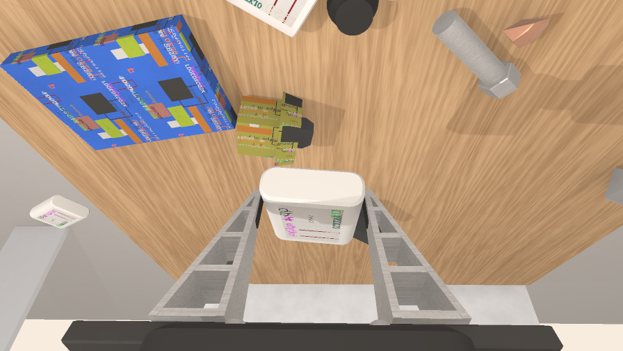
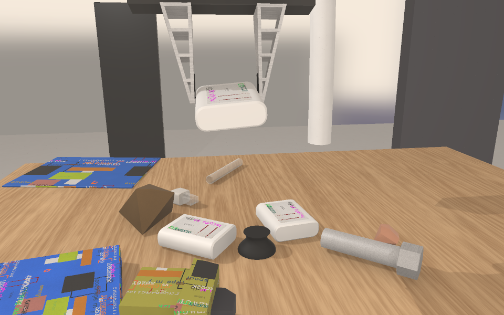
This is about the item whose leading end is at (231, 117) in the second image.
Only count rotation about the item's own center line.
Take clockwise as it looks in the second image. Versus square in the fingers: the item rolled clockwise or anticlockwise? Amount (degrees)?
5 degrees anticlockwise
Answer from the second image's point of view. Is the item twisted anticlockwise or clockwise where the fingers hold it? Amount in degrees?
5 degrees anticlockwise
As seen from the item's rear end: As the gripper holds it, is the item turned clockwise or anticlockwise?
Clockwise
